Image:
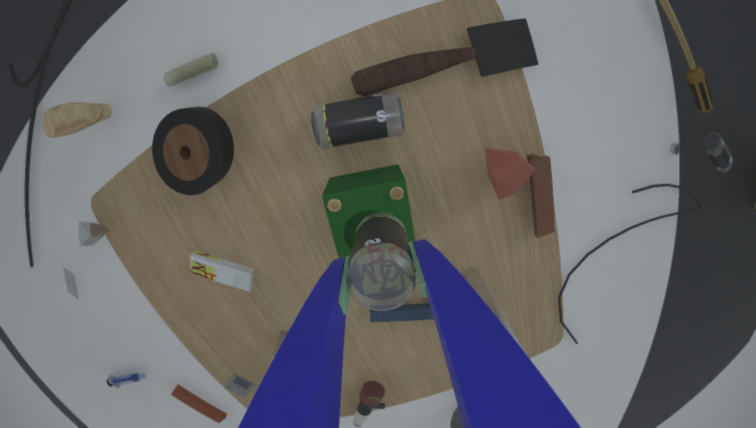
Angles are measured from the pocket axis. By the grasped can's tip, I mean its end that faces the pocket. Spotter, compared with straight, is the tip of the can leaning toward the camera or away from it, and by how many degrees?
Away from the camera, 4°

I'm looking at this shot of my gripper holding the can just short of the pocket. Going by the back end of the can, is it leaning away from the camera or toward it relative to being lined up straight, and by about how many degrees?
Toward the camera, 4°

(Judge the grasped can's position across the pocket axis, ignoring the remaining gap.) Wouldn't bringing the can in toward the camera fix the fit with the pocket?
No

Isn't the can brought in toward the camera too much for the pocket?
Yes

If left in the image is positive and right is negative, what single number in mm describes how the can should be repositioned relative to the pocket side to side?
+5.9 mm

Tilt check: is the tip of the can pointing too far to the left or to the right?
right
